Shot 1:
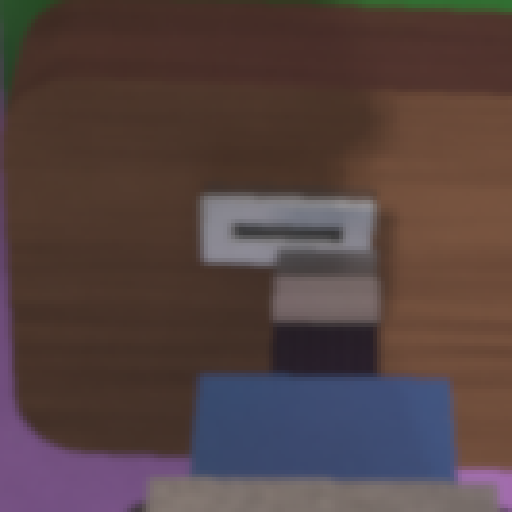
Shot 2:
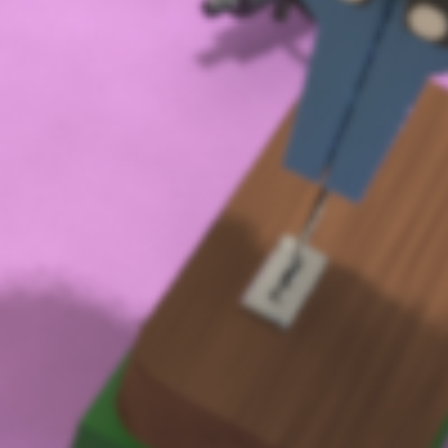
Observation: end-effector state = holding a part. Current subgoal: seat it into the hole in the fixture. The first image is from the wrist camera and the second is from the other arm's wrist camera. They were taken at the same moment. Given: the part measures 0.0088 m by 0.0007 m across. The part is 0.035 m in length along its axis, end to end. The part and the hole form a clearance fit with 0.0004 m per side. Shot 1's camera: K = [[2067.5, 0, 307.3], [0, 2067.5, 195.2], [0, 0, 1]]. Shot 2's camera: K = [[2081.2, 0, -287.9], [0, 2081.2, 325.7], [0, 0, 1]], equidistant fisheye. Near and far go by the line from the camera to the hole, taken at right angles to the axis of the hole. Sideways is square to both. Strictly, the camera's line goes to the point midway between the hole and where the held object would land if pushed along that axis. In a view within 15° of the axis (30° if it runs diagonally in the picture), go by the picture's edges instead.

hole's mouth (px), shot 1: (287, 234)
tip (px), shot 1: (327, 252)
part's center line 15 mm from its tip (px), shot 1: (325, 363)
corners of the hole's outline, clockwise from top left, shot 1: (233, 225), (342, 230), (341, 243), (232, 239)
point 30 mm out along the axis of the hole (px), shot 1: (278, 467)
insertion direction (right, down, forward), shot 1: [0.02, -0.58, 0.82]
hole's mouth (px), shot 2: (286, 277)
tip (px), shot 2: (300, 250)
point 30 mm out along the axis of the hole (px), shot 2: (344, 135)
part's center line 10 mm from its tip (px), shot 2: (318, 205)
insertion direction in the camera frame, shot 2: [-0.04, 0.60, 0.80]
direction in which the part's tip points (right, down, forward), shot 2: [-0.05, 0.60, 0.80]
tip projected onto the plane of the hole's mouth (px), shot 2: (295, 261)
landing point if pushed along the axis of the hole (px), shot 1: (327, 235)
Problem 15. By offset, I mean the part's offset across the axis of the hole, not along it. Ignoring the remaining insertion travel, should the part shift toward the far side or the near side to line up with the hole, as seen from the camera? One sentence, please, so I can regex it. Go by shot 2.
It should shift toward the near side.
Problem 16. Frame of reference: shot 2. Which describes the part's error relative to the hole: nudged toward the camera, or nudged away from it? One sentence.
It's nudged away from the camera.
